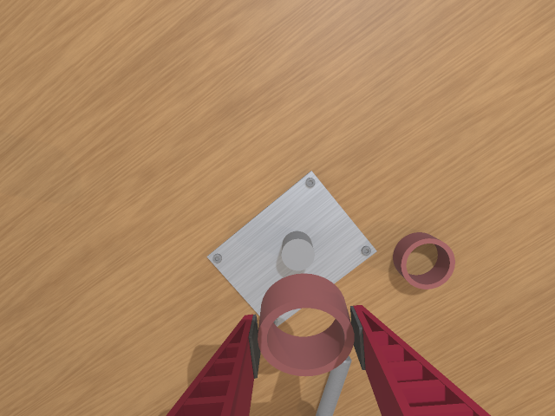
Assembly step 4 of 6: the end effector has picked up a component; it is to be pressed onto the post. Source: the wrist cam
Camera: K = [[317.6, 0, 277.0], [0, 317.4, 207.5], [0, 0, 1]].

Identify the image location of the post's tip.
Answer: (298, 254)
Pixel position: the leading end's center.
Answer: (303, 309)
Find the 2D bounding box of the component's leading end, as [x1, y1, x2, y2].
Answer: [261, 273, 345, 342]
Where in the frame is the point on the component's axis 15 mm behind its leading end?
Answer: (305, 336)
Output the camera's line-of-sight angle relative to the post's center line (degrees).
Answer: 18°
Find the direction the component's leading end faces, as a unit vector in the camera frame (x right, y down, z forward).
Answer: [0.02, -0.35, 0.94]
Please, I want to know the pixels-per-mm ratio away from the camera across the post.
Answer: 1.5
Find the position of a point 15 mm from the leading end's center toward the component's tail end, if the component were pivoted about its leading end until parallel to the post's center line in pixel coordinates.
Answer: (305, 329)
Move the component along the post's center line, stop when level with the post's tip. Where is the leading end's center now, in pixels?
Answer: (297, 254)
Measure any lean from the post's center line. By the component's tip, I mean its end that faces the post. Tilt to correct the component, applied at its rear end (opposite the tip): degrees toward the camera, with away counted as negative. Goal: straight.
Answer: 11°
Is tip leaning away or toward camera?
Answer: toward
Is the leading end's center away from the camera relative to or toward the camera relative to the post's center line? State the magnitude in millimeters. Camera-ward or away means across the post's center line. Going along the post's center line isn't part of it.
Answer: Toward, 0.1 mm
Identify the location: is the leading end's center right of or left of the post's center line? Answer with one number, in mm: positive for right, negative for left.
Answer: -0.4
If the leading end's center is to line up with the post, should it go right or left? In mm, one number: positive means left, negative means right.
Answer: -0.4
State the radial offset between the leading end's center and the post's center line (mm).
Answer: 0.4 mm
